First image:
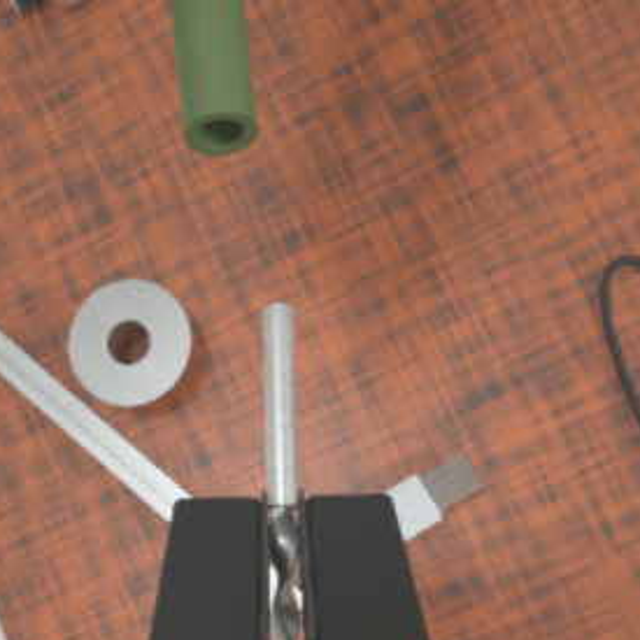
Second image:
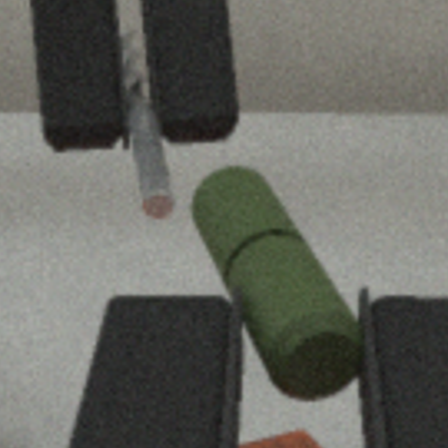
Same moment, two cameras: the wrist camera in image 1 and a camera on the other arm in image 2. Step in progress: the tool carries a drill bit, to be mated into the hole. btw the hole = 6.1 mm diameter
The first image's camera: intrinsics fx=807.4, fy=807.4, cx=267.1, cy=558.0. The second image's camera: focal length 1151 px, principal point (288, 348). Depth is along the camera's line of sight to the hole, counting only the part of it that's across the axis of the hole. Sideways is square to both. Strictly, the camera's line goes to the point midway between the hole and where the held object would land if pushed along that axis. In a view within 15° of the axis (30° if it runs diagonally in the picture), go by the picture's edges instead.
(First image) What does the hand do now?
Swing the drill bit's tail end 5° to the right and 3° away from the viewer, pivoting on its leading end. Move the drill bit 5 mm to the left and 9 mm toward the viewer. Then push it straight in.
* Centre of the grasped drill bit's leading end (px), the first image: (278, 307)
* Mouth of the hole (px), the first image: (221, 135)
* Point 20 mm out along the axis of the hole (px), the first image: (237, 281)
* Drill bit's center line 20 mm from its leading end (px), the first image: (281, 445)
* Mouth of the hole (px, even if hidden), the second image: (232, 205)
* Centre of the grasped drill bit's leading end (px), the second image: (159, 206)
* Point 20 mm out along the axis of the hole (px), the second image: (197, 143)
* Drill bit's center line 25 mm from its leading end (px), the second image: (144, 129)
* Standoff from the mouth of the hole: 21 mm
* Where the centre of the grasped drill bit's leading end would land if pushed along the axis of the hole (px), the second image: (190, 276)
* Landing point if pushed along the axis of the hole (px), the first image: (262, 166)
